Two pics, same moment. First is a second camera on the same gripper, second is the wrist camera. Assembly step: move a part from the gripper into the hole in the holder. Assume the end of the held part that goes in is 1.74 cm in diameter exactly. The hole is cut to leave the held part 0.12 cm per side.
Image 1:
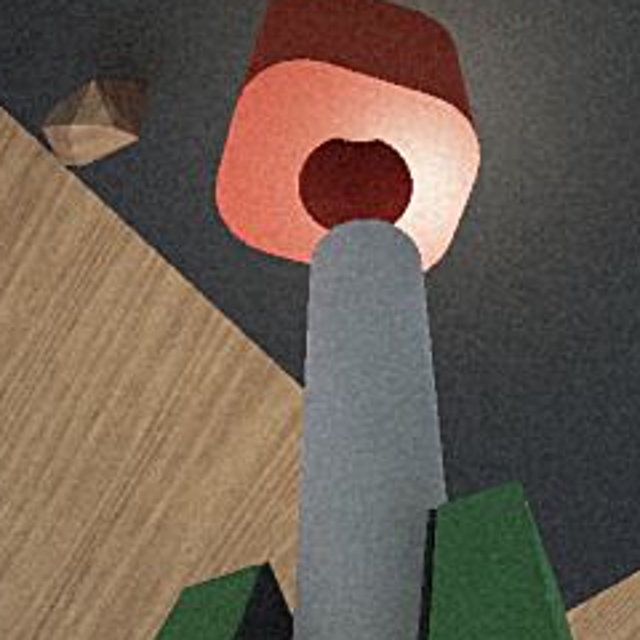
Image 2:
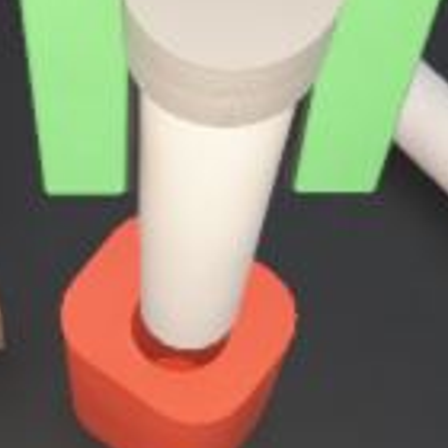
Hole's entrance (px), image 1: (356, 187)
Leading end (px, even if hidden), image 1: (366, 262)
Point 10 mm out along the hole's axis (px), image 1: (355, 213)
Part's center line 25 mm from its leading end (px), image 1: (369, 367)
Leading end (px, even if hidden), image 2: (189, 303)
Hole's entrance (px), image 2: (180, 324)
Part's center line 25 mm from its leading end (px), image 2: (196, 251)
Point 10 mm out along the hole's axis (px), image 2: (183, 303)
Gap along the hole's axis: 0.0193 m
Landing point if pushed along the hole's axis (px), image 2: (183, 344)
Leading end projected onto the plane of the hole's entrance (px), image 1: (366, 206)
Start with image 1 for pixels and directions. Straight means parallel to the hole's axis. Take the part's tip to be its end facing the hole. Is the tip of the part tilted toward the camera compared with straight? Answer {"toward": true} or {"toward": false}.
{"toward": true}
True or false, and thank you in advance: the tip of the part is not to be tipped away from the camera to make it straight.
False
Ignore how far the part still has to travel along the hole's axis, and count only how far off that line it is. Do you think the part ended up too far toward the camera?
No
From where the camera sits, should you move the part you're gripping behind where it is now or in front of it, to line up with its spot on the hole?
In front
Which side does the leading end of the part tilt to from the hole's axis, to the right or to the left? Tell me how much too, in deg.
1 deg left
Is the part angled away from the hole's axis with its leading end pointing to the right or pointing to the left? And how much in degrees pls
1 deg left
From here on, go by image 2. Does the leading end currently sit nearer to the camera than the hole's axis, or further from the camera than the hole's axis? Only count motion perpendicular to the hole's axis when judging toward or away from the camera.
Nearer
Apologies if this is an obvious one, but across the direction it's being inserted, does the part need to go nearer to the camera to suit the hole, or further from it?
further
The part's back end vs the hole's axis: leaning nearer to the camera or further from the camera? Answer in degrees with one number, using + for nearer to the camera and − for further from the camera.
6
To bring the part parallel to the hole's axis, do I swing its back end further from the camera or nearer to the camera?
Further
